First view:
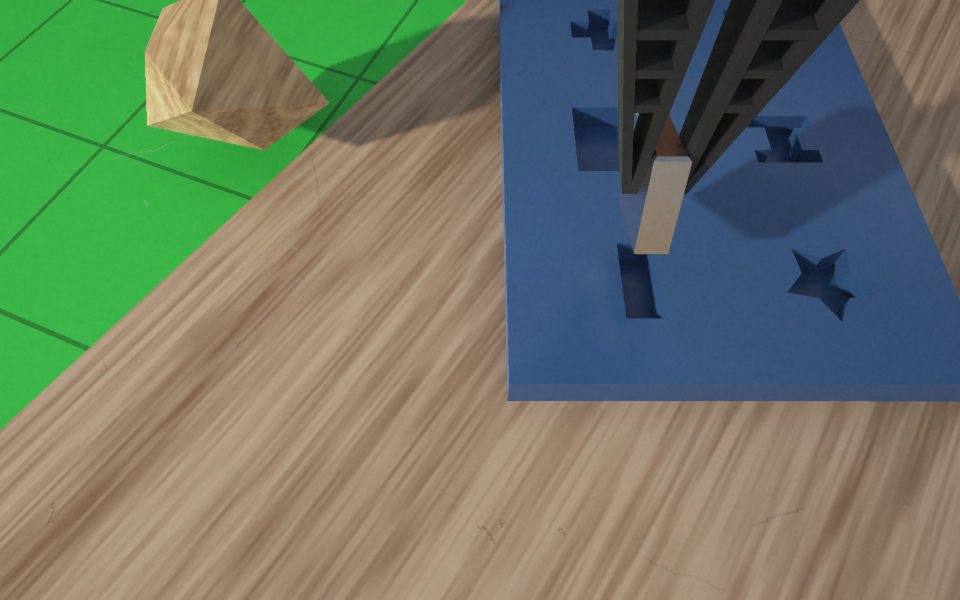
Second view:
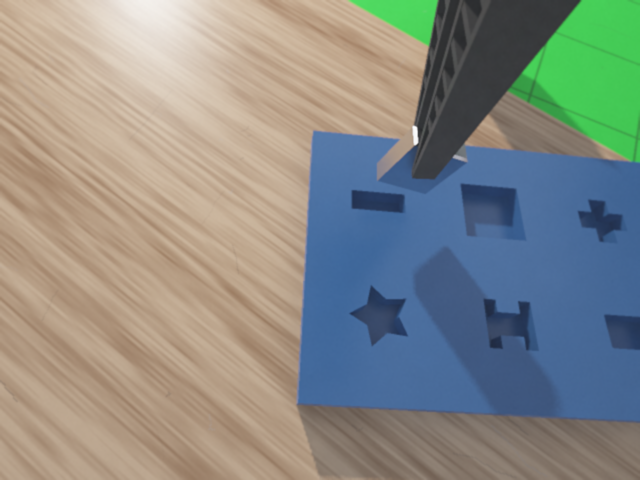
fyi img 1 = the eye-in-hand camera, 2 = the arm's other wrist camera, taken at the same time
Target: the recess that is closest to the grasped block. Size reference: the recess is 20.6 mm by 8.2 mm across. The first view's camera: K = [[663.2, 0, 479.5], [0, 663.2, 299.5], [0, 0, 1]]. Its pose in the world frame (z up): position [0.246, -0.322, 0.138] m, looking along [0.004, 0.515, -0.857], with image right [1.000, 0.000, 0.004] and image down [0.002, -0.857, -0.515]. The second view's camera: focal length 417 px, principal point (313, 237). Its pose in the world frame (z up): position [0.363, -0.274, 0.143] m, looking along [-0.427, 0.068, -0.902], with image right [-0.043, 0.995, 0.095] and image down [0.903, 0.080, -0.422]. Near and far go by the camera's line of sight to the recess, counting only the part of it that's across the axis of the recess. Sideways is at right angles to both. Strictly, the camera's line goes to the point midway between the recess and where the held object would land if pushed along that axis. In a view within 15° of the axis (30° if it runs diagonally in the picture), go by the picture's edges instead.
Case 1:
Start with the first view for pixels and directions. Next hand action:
Swing the grasped block's rear end 5.9 deg to the right and 15.9 deg toward the viewer, pivoting on its leading end. Shift the grasped block 3.3 mm to the right and 3.7 mm toward the viewer. Then push it straight in.

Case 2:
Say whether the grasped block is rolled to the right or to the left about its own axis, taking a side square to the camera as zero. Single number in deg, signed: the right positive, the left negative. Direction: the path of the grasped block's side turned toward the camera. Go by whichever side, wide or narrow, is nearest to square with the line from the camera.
17.5
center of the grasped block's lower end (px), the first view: (641, 228)
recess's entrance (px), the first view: (639, 279)
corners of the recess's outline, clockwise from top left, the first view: (616, 243), (651, 243), (663, 318), (626, 318)
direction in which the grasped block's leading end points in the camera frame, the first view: [-0.02, 0.74, 0.67]
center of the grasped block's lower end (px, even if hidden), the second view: (400, 179)
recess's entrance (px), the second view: (378, 201)
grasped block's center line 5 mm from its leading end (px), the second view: (408, 172)
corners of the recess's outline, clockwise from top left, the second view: (351, 189), (404, 194), (405, 213), (351, 208)
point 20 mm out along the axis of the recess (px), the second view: (392, 171)
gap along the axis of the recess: 13.1 mm
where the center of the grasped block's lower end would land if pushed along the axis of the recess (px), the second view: (390, 198)
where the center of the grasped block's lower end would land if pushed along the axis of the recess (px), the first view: (629, 262)
